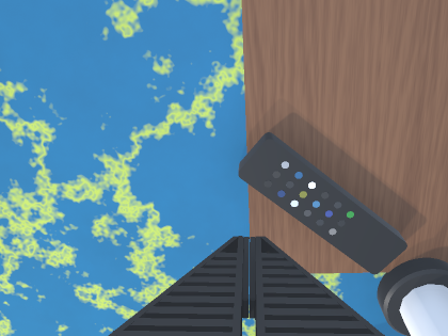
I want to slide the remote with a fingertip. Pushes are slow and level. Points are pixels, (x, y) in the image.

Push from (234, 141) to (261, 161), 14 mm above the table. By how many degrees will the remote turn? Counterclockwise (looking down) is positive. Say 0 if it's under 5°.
0
